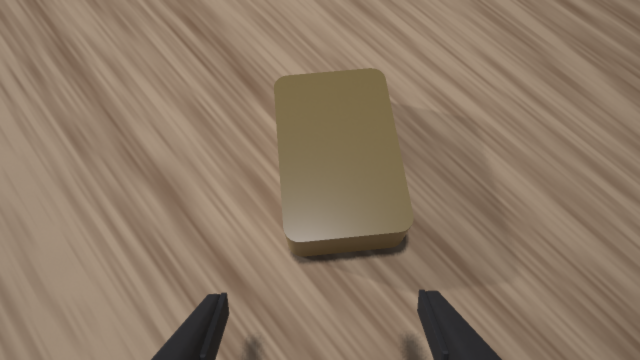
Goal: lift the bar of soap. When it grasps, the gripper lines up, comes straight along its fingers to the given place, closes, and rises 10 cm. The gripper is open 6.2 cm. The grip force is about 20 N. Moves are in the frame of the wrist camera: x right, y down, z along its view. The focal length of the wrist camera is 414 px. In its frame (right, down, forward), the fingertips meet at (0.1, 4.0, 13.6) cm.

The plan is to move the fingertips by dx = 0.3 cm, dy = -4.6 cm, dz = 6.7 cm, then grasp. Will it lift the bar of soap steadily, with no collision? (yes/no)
no

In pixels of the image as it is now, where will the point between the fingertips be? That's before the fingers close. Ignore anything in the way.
(328, 166)

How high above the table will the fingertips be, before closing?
1.8 cm

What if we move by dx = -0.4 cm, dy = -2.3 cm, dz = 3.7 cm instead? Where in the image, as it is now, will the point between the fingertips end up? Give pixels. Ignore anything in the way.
(313, 220)

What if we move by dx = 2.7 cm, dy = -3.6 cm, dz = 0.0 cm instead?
(403, 190)

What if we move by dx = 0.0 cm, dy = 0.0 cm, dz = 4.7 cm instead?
(322, 269)

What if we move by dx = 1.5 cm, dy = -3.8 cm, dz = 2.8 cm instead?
(359, 184)

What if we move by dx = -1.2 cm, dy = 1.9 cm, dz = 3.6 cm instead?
(293, 322)

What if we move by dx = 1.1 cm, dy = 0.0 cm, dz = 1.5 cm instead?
(353, 289)
